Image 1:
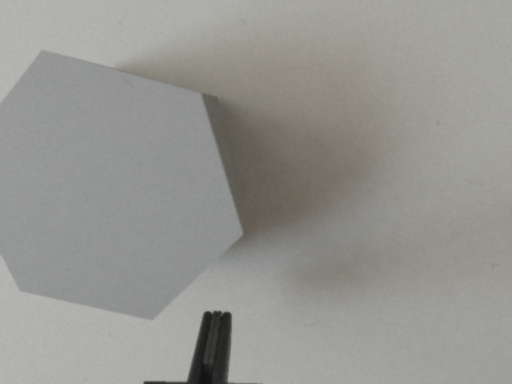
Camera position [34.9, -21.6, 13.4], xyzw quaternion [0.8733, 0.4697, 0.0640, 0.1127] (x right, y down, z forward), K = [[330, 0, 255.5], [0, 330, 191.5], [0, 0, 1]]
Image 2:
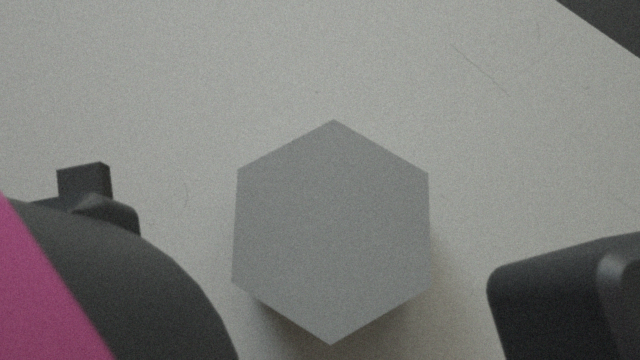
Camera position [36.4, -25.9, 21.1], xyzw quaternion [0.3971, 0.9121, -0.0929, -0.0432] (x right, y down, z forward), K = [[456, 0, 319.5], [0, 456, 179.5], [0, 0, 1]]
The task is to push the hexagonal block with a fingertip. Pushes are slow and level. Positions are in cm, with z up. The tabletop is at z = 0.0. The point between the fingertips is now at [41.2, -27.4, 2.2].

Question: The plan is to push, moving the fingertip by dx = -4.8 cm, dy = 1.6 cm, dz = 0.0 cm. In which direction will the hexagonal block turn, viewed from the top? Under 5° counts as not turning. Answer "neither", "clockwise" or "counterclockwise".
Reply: counterclockwise
